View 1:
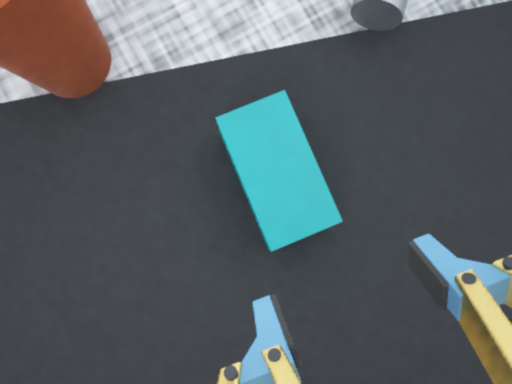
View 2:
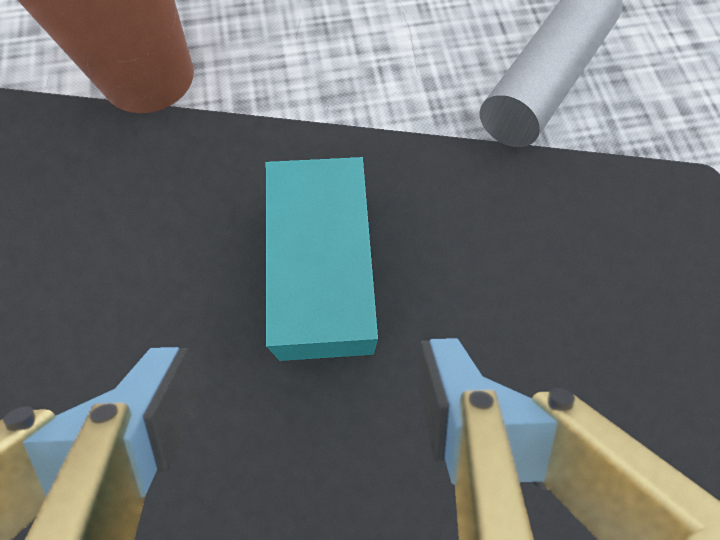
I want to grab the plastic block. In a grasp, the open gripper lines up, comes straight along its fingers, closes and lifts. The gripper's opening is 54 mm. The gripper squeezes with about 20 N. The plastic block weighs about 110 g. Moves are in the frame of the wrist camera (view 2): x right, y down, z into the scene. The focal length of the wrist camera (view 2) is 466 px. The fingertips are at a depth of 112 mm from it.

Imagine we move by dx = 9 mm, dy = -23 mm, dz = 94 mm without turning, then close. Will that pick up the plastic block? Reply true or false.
false

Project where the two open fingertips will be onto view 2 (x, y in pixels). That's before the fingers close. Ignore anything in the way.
(290, 272) and (413, 269)
